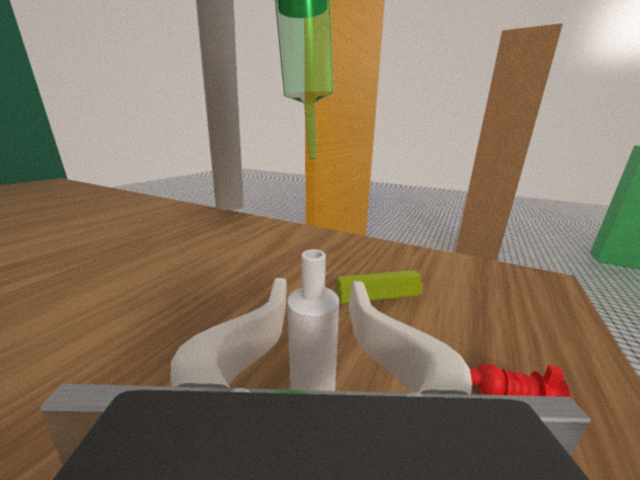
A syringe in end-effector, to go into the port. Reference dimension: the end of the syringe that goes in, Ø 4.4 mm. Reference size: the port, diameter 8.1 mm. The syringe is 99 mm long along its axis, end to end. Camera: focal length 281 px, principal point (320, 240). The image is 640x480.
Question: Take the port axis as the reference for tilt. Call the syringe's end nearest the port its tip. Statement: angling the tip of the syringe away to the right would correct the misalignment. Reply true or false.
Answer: false
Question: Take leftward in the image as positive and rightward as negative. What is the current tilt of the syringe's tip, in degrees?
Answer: -4°
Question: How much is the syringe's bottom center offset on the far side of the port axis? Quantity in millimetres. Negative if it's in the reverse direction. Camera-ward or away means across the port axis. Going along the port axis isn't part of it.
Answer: 3.6
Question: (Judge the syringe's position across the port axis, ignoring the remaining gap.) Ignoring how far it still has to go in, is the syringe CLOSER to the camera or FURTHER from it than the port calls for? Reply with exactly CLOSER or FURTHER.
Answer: FURTHER
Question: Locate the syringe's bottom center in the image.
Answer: (312, 158)
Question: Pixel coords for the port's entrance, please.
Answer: (313, 254)
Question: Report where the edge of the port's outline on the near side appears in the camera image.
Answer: (313, 257)
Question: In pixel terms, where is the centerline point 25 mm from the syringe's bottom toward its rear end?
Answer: (308, 92)
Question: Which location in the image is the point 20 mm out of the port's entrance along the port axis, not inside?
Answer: (313, 213)
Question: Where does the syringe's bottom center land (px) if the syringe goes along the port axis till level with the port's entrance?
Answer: (312, 251)
